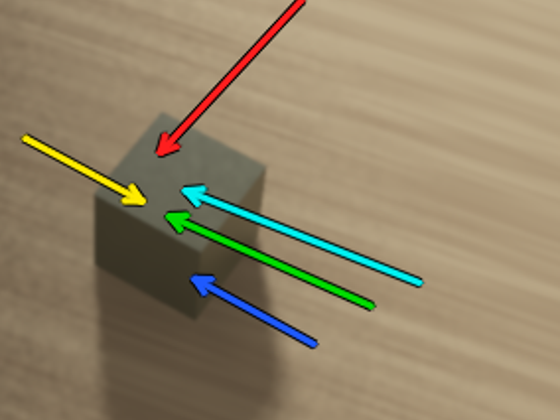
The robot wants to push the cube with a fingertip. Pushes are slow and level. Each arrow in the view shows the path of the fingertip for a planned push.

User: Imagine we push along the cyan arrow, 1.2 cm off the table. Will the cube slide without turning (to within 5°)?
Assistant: No.
